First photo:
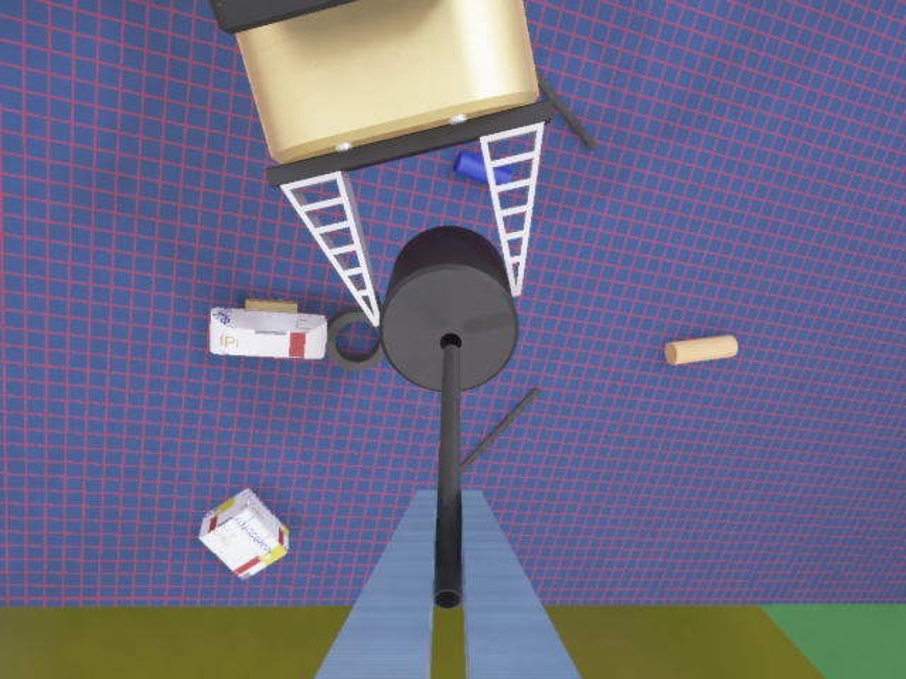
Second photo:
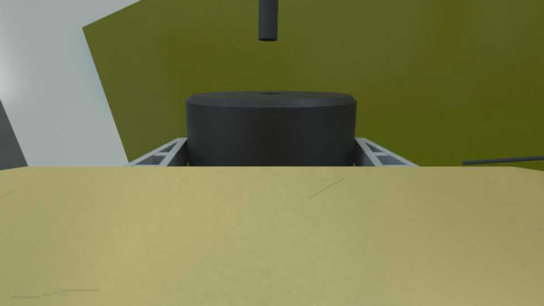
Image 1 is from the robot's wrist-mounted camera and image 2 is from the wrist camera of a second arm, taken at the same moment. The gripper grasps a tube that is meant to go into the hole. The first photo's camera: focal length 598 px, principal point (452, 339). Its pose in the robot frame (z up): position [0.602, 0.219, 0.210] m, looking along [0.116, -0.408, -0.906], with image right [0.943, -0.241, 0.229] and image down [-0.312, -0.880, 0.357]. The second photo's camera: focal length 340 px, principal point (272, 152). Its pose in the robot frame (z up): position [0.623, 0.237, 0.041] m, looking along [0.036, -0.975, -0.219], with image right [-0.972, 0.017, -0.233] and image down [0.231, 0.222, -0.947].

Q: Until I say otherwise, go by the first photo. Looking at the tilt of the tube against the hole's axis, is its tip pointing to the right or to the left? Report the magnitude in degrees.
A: 0 degrees
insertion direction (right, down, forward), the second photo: [0.00, 0.98, 0.22]
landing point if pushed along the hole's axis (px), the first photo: (451, 332)
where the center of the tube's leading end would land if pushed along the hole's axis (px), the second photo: (267, 94)
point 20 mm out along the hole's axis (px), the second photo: (271, 17)
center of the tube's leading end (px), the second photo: (267, 39)
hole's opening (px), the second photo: (271, 93)
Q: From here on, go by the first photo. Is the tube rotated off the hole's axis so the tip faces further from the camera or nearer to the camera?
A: nearer
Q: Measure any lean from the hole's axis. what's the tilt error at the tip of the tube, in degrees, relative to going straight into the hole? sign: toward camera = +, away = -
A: +4°
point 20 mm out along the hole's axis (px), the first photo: (450, 372)
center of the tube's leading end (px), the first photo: (451, 351)
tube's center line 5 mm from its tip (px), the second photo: (268, 19)
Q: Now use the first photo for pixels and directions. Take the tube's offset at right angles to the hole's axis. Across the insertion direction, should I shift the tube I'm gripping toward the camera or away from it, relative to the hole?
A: I should shift it away from the camera.
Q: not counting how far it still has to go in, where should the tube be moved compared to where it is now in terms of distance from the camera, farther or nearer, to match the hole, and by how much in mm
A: farther, 3.6 mm
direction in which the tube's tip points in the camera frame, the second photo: [-0.02, 0.99, 0.16]
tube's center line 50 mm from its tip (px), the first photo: (449, 462)
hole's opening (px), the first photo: (450, 343)
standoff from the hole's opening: 0.0140 m
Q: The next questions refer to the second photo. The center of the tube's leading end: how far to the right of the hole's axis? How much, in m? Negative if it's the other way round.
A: -0.0011
